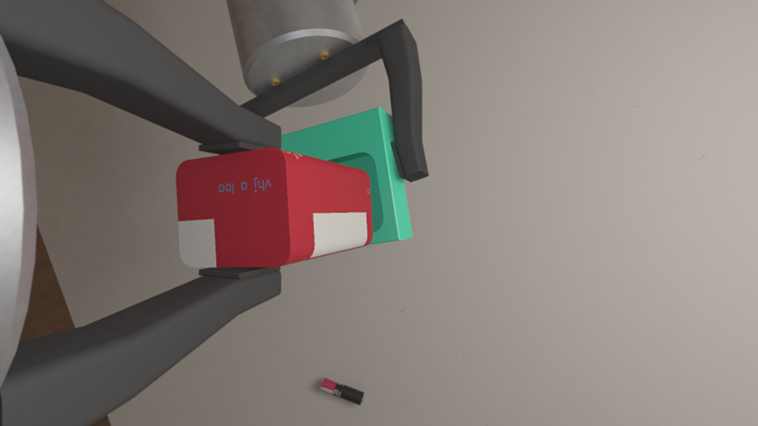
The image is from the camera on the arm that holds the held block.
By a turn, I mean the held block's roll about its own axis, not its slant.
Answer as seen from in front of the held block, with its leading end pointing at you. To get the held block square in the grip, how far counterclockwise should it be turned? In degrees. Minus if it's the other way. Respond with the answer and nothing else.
4
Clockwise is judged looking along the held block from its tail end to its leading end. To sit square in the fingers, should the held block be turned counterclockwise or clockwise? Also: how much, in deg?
Clockwise, 4°
